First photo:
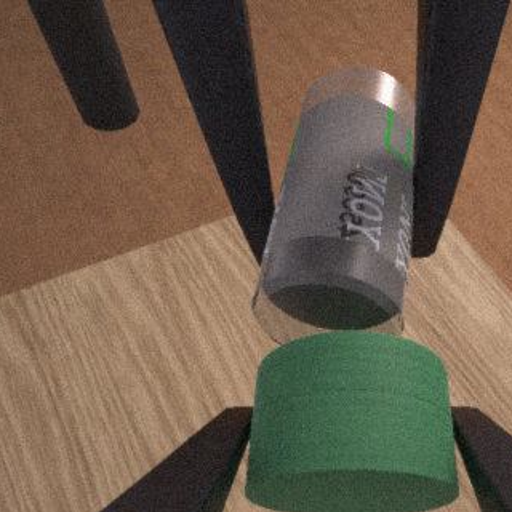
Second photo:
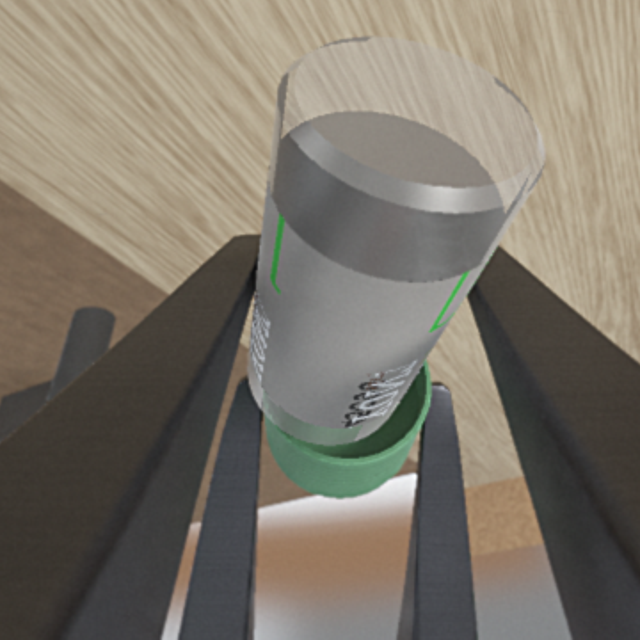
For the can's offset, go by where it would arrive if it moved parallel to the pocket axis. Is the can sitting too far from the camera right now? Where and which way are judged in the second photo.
No

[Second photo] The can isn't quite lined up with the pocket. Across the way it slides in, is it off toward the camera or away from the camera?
toward

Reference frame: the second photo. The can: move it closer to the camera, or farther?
Farther

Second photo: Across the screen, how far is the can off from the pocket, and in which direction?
5.8 mm to the left

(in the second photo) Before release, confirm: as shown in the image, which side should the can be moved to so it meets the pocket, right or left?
Right

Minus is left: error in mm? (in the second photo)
-5.8 mm

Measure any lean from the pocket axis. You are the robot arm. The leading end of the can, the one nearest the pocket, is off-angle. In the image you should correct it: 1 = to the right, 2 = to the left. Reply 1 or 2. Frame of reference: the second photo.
1

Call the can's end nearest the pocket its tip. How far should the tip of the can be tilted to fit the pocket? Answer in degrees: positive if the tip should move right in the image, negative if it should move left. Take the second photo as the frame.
+6°

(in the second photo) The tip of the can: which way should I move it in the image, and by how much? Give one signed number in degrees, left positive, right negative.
-6°
